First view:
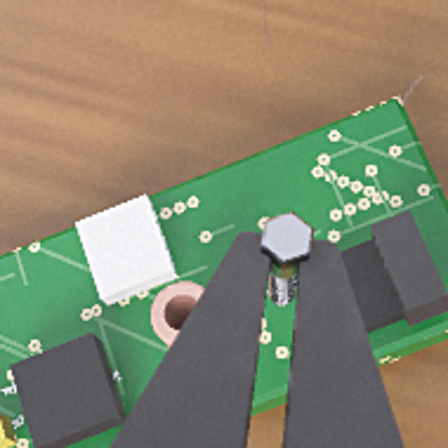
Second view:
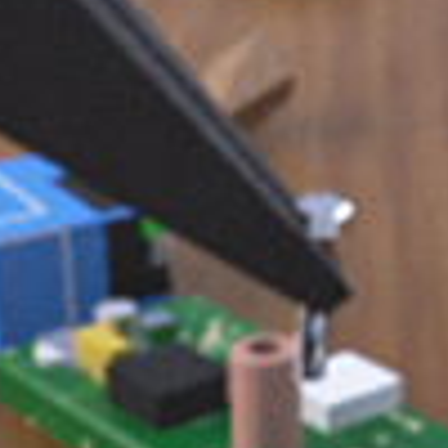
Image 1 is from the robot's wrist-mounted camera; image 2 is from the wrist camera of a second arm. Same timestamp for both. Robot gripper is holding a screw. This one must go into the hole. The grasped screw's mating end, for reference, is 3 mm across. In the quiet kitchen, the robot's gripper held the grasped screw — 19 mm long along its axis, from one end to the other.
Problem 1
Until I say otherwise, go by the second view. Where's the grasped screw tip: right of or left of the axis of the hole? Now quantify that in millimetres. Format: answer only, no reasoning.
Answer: 4.5 mm right
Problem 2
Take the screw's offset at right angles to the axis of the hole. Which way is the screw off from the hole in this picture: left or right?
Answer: right
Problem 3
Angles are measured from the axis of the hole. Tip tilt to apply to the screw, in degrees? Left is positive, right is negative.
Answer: -4°
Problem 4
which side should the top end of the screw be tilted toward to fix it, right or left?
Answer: left
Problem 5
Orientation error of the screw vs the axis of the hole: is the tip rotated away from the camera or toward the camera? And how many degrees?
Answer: 8 degrees away
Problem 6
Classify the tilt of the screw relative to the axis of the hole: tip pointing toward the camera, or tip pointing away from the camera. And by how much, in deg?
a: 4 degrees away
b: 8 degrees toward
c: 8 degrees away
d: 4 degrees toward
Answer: c
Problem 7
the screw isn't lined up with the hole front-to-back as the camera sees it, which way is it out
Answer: forward, toward the camera
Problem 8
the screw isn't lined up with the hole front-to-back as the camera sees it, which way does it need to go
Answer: back, away from the camera
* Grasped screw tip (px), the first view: (281, 292)
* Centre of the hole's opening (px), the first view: (182, 312)
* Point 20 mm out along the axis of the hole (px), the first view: (141, 261)
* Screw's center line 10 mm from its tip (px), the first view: (284, 264)
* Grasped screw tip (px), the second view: (311, 375)
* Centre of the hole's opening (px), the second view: (265, 347)
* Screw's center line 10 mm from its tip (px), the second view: (316, 286)
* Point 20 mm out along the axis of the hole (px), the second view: (260, 160)
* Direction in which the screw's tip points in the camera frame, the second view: [-0.09, 0.83, 0.55]
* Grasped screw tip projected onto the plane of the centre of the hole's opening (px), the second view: (311, 389)
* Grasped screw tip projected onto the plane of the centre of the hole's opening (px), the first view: (283, 296)
